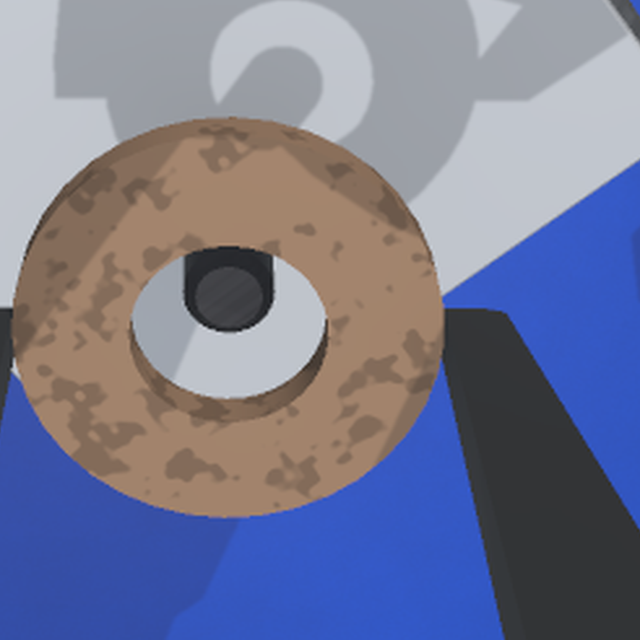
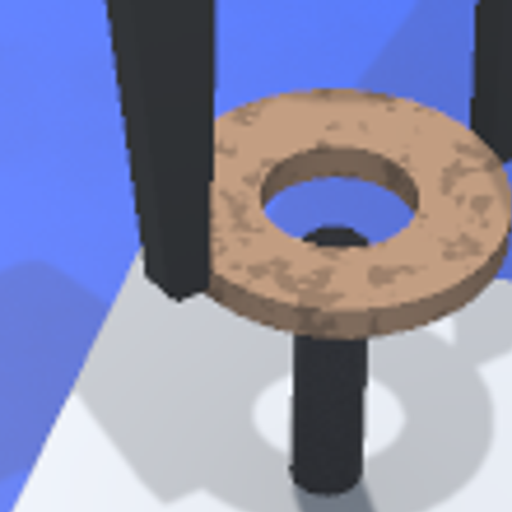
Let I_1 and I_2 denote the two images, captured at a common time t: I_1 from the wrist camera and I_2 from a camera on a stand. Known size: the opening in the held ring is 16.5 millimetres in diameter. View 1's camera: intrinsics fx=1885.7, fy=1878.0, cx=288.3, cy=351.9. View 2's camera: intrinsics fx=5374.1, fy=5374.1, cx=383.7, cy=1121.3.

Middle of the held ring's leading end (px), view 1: [228, 313]
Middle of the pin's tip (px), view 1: [229, 297]
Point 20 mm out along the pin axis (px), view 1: [230, 412]
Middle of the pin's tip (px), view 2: [335, 242]
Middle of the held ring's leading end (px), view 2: [338, 228]
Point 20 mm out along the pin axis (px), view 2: [341, 86]
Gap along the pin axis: 2 mm
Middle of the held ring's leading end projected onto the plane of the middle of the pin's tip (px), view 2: [337, 244]
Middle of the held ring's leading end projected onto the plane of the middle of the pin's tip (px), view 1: [228, 302]

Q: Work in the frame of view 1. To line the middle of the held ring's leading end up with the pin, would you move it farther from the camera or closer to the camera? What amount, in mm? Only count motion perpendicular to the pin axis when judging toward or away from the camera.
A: 0 mm

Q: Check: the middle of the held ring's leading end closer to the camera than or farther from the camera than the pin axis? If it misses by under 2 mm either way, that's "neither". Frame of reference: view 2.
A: neither
